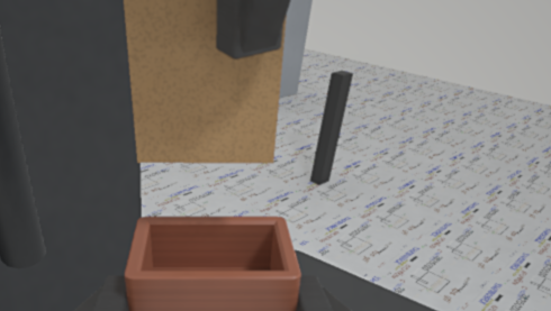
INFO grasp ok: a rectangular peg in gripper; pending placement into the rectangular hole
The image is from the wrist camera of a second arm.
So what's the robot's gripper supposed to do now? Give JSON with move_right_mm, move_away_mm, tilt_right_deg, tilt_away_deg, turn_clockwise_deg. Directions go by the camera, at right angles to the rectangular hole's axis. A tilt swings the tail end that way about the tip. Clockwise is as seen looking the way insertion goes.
{"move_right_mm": 2.0, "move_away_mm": -15.1, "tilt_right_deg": 0, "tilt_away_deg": 1, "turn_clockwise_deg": 0}

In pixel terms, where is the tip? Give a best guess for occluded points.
(205, 146)

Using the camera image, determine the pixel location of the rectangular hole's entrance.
(212, 243)

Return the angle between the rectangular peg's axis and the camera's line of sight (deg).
69

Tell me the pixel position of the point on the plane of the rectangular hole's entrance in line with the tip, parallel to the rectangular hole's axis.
(206, 219)
